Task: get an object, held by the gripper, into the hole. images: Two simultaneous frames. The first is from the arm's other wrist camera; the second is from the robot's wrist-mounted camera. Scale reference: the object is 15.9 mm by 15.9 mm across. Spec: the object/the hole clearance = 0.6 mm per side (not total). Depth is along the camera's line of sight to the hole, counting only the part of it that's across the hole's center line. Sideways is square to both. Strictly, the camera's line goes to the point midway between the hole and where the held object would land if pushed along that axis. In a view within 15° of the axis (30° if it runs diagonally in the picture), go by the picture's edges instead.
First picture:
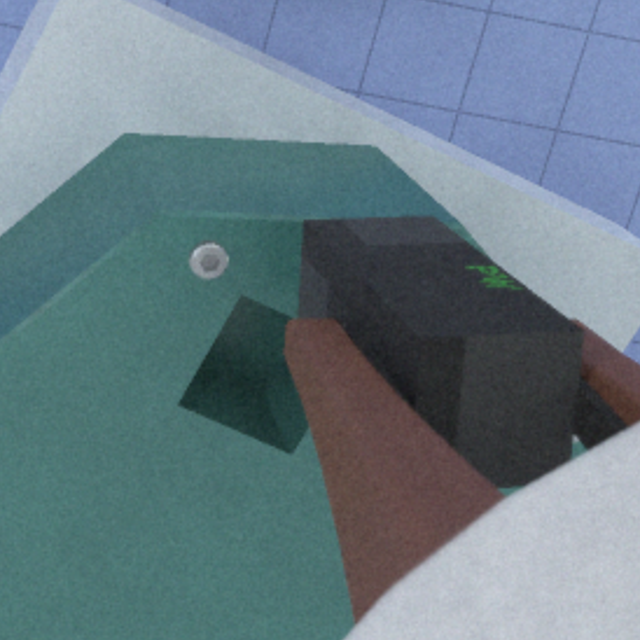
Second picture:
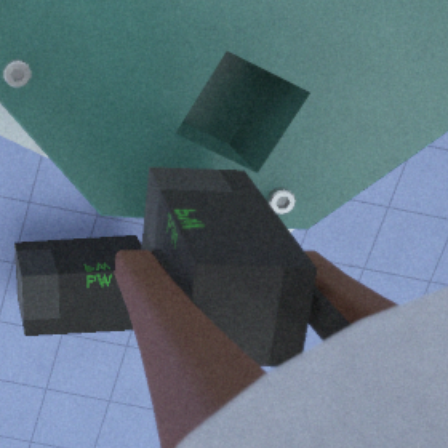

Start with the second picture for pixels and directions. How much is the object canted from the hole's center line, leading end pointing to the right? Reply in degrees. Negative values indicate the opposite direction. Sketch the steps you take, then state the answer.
Leading end at [191, 210]
30 mm back along its center line: [248, 315]
If it were straight, that would be at [262, 309]
The difference has a component of 12.6 px to the left
At about 7.35 px/mm, that's 12.6 / 7.35 = 1.7 mm
Its rear end leans asin(1.7 / 30) = 3° that way, so its leading end points to the right
Final answer: 3
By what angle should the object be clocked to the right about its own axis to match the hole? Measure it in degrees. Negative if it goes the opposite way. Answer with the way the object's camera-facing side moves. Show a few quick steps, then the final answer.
Across its leading end, its midline runs from [145, 208] to [238, 212]
Matched to the hole, that would run from [151, 190] to [231, 229]
So it's rolled about 26° to the left
Final answer: 26
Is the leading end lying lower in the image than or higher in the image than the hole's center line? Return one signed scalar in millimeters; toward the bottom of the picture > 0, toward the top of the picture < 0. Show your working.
Leading end at [191, 210], hole at [242, 113]
Gap along the axis ≈ 5.8 mm
Pushed straight in, it lands at [181, 195]
Its miss has a component of 83.4 px toward the bottom of the picture
Scale that way ≈ 5.25 px/mm
Offset = 83.4 / 5.25 = 15.9 mm
Final answer: 15.9
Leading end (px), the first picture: [364, 280]
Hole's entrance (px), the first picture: [267, 376]
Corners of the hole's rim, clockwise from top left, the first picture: [241, 294], [357, 347], [292, 455], [177, 405]
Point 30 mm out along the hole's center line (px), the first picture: [346, 530]
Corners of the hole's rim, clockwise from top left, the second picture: [226, 50], [310, 92], [257, 173], [175, 133]
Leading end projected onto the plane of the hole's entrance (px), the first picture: [347, 259]
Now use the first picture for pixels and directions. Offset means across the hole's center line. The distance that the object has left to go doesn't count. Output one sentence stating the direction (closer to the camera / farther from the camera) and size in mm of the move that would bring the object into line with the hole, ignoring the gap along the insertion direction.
Move it 8.3 mm farther from the camera.
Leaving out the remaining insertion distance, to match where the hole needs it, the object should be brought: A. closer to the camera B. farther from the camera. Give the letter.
B
